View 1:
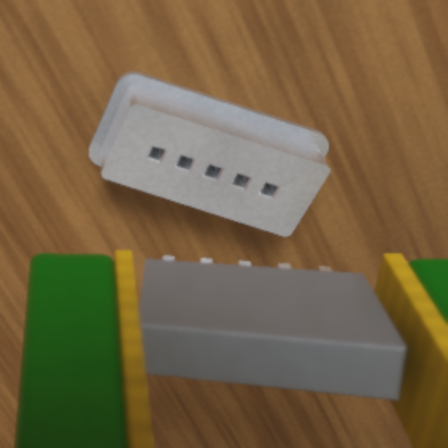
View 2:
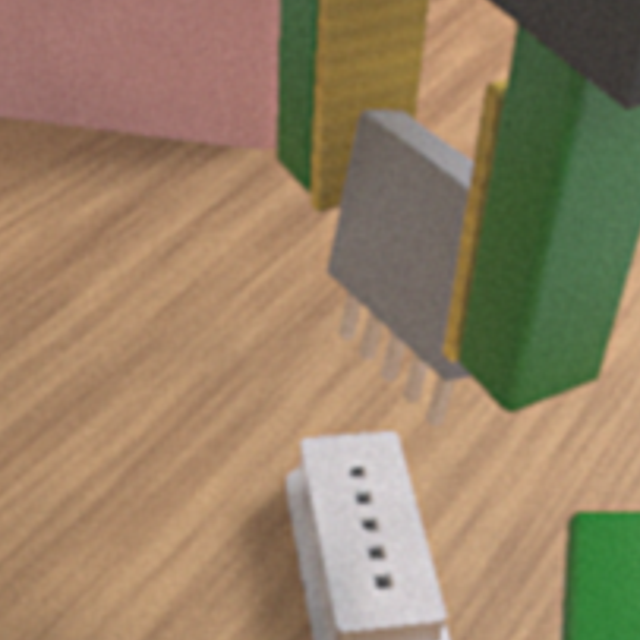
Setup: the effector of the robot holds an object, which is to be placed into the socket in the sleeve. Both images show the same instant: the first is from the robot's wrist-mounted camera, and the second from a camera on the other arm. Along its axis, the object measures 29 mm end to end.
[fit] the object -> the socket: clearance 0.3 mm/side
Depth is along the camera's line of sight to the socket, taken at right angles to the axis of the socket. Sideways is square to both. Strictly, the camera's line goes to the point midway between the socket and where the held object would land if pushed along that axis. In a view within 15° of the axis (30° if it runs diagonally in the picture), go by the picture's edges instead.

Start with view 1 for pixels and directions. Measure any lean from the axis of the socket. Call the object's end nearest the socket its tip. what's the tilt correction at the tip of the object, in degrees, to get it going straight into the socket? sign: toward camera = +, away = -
+15°
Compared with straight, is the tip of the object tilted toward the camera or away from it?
The tip is tilted 15° away from the camera.
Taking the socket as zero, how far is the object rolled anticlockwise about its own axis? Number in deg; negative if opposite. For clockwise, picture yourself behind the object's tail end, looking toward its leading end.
20
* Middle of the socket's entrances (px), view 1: [213, 172]
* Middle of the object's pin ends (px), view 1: [244, 266]
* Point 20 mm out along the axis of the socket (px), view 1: [233, 233]
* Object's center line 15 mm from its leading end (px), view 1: [252, 308]
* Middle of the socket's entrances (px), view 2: [369, 524]
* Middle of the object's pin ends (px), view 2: [388, 377]
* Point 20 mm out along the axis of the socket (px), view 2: [381, 425]
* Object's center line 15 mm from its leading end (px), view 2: [415, 270]
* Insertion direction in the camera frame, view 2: [-0.10, 0.69, 0.72]
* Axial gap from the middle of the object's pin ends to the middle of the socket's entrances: 28.7 mm
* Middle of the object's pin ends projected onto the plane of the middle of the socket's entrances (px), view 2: [369, 524]
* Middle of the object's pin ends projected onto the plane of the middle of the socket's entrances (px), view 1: [213, 172]
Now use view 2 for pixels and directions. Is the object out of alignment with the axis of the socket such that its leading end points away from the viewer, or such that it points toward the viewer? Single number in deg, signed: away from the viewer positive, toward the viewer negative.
-14
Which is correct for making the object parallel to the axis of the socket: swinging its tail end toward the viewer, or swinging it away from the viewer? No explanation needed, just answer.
Toward
